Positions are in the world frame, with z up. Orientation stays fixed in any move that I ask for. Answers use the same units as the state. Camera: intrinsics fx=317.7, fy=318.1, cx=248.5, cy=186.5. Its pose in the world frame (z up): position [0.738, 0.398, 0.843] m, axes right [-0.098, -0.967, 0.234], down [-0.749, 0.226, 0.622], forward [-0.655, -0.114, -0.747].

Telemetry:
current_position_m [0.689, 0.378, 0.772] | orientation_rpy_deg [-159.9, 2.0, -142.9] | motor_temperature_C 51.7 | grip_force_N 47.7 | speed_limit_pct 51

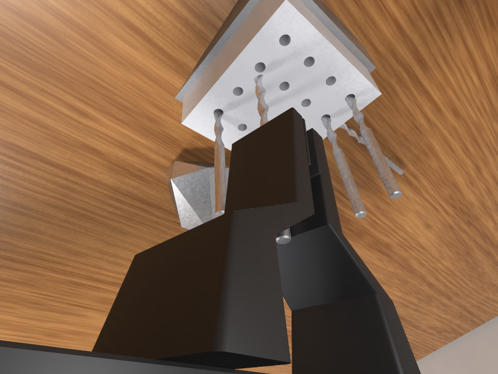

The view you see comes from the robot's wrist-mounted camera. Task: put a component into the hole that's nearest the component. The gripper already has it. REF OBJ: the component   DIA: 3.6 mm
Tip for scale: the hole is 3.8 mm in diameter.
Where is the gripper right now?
[0.689, 0.378, 0.772]
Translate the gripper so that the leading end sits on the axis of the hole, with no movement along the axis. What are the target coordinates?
[0.691, 0.377, 0.773]
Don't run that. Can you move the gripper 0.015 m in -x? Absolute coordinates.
[0.674, 0.378, 0.772]
